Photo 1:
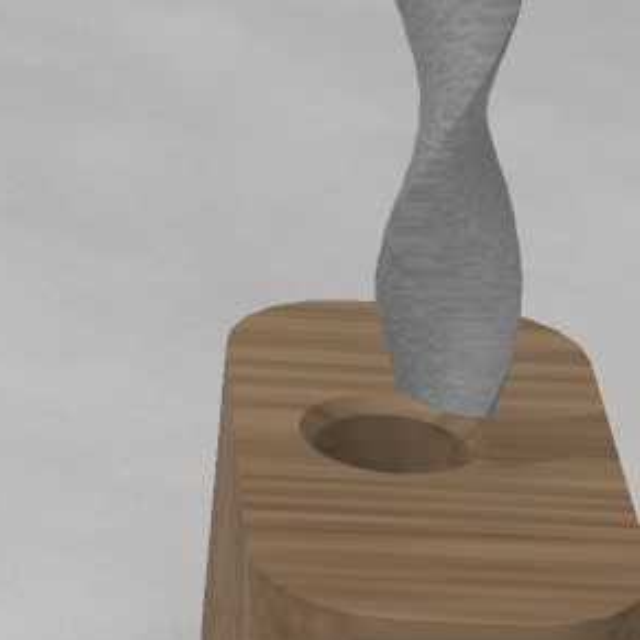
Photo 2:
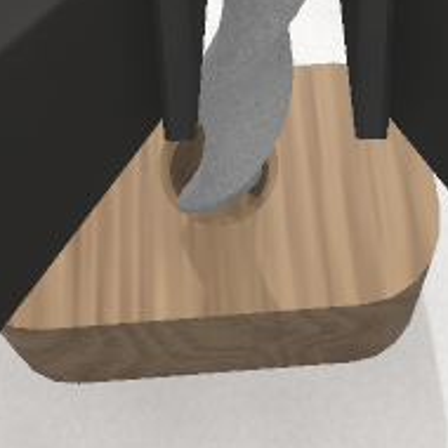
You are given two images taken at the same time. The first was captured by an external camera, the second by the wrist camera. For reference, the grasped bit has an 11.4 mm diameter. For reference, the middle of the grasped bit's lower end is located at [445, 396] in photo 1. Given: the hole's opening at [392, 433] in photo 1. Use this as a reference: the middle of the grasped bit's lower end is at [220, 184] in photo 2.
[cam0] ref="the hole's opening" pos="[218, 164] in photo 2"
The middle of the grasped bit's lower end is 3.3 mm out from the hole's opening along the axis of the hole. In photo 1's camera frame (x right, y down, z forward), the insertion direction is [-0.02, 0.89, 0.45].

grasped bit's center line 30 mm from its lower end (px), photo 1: [455, 20]
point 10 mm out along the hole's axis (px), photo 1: [405, 317]
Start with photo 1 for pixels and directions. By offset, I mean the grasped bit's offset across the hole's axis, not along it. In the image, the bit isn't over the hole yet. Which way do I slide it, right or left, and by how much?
Left, 3.7 mm
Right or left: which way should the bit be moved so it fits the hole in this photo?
left
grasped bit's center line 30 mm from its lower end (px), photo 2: [243, 49]
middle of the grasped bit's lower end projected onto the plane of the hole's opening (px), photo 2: [222, 194]
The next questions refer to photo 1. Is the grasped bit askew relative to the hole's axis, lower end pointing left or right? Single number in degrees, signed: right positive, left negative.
5
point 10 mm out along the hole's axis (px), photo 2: [214, 131]
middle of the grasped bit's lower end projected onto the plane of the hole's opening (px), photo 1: [440, 434]
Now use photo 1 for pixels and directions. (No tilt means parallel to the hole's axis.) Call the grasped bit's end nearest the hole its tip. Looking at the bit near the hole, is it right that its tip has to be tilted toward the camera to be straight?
No
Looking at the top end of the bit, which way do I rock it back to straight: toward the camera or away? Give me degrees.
Toward the camera, 7°
